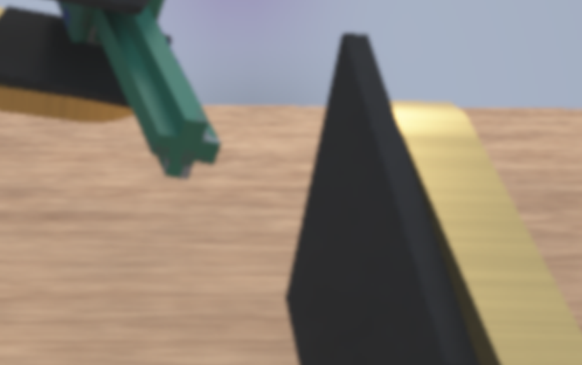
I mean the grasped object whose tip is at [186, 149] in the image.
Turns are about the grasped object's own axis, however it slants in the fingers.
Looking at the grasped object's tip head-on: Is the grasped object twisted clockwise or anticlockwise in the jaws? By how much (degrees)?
clockwise, 14 deg
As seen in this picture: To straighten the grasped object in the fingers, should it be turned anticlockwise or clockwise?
anticlockwise
